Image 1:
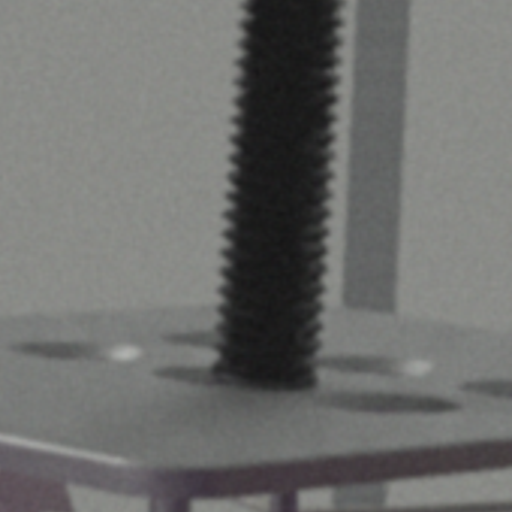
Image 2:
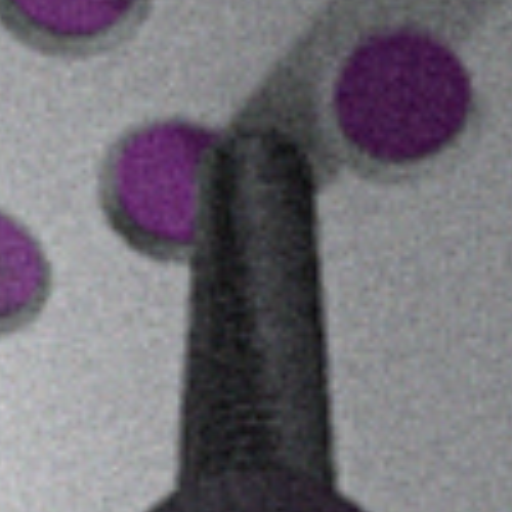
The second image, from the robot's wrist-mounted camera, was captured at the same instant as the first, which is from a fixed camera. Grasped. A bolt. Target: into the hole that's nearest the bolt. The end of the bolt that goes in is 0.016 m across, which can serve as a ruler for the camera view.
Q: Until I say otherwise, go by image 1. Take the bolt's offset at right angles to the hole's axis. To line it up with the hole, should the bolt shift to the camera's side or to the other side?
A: the other side
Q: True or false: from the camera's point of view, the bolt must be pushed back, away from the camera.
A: True
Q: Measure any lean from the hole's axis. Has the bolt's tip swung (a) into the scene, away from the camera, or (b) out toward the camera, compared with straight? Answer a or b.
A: a
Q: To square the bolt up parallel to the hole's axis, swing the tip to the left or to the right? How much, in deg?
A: 1° right
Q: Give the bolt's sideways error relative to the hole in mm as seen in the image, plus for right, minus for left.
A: +5.7 mm
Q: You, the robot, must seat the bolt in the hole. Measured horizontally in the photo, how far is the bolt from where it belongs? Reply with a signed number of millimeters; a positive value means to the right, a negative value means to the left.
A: +5.7 mm
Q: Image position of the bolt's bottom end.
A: [265, 380]
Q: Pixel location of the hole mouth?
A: [225, 375]
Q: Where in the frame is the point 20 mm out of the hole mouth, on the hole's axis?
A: [231, 235]
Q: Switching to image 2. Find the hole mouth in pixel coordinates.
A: [178, 193]
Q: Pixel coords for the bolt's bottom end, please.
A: [255, 181]
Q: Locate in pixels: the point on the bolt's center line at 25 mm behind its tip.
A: [255, 276]
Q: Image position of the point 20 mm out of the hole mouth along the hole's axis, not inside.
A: [162, 268]
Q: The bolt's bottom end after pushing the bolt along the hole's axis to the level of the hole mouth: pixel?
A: [256, 179]
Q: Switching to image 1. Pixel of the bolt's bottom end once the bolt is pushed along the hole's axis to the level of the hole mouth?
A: [264, 385]
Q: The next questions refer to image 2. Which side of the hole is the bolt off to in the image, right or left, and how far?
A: Right, 9.5 mm
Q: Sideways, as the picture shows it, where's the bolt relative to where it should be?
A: Too far right
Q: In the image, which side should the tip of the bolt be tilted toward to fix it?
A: Right
